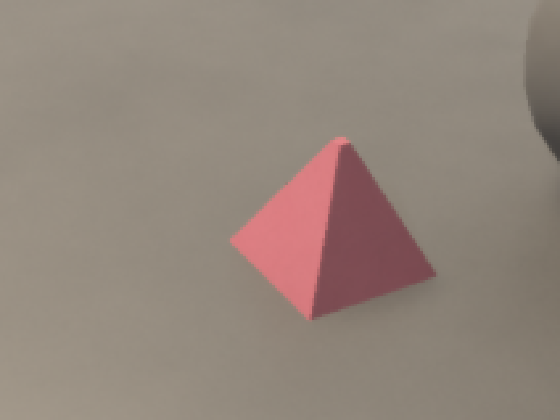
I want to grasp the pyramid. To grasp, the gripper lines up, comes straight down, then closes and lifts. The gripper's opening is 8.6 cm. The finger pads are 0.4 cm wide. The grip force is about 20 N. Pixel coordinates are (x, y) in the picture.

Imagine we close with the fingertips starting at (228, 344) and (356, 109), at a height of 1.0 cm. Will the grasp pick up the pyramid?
No
